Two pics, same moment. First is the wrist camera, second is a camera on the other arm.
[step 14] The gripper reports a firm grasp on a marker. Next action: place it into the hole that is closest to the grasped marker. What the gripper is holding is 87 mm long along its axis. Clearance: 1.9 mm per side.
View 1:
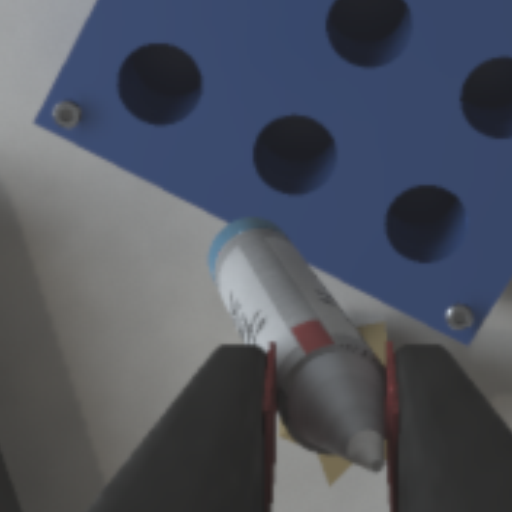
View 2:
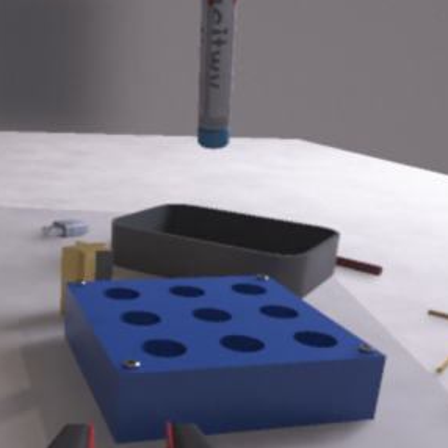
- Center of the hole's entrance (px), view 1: (295, 155)
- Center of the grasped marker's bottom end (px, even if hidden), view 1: (249, 256)
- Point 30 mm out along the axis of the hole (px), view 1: (291, 201)
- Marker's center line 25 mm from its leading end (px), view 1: (275, 299)
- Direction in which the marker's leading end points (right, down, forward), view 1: [-0.21, -0.16, 0.96]
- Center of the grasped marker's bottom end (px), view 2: (213, 144)
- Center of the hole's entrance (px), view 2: (186, 291)
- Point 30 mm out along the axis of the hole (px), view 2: (191, 228)
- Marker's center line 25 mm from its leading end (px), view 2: (215, 86)
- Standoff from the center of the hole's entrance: 67.7 mm
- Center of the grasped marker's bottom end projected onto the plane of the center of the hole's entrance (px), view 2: (199, 290)
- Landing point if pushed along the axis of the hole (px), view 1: (267, 141)
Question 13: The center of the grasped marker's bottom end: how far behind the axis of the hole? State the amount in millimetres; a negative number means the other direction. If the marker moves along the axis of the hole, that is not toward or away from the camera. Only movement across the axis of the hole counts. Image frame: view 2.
2.5
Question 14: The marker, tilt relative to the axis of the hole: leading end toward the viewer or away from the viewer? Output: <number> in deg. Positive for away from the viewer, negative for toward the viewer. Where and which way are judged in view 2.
13
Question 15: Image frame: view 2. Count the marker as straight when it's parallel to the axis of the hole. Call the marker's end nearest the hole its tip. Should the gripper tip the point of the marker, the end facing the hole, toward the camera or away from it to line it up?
Toward the camera
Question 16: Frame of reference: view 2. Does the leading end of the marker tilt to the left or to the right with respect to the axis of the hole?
Right
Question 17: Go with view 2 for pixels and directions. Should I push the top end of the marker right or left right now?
Right
